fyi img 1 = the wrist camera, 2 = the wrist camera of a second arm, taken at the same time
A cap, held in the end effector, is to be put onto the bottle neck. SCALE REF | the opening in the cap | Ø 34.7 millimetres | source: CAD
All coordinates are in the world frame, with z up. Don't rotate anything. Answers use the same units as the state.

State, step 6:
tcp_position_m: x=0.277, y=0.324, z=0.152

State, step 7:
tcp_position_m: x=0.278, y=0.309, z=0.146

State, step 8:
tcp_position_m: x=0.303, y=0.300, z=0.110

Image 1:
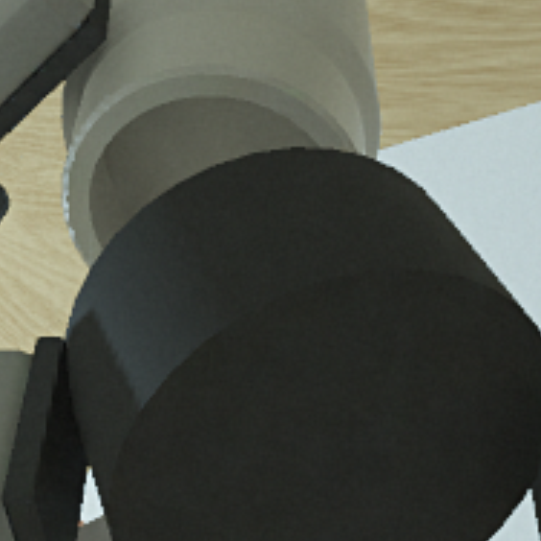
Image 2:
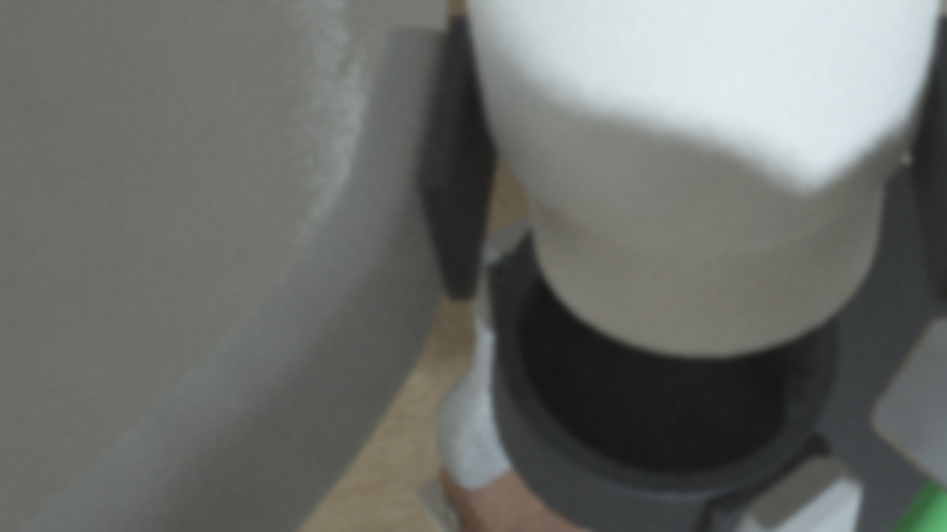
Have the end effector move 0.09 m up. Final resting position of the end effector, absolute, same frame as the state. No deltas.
x=0.303, y=0.300, z=0.200
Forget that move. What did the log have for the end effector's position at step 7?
x=0.278, y=0.309, z=0.146
